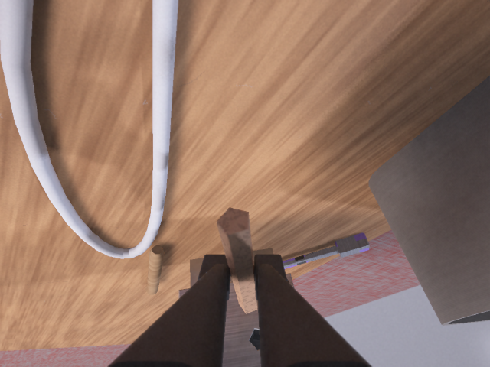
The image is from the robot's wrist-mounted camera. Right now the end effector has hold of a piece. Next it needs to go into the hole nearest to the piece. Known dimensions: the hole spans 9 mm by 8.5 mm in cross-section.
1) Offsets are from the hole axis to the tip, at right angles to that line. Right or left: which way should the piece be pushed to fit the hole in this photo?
It should be pushed to the right.

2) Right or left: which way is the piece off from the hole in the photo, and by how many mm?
Left, 4.9 mm

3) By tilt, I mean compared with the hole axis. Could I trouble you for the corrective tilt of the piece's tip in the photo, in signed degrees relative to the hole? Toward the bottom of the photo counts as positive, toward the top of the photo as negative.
-2°

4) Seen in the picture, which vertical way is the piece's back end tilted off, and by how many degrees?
Up, 2°

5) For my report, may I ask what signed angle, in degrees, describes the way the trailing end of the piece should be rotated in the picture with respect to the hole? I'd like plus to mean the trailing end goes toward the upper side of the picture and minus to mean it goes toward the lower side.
-2°

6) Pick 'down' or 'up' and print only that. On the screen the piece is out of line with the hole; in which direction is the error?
up

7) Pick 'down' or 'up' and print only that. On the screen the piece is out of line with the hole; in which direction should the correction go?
down

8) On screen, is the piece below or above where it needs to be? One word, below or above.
above

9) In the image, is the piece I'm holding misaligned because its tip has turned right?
Yes

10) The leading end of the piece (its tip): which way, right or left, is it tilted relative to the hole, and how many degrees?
Right, 4°

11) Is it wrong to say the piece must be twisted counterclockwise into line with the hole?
No

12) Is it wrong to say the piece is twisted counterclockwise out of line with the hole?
Yes

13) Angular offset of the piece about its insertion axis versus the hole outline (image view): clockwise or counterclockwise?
clockwise
